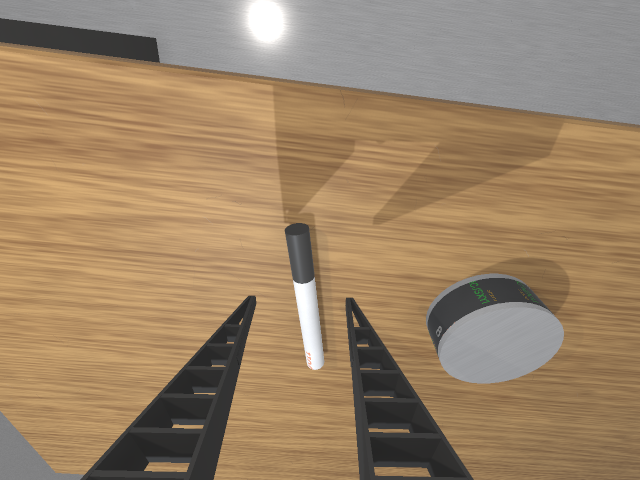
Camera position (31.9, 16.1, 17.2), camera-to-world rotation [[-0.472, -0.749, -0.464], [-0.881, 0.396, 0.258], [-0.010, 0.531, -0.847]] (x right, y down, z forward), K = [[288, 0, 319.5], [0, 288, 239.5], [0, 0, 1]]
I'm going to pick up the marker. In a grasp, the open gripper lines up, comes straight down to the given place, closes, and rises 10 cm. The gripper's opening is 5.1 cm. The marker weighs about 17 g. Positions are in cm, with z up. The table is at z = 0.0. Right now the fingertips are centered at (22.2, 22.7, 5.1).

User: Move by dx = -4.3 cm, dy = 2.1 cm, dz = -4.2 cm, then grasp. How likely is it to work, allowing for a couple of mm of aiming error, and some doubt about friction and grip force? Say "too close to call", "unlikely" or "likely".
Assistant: too close to call
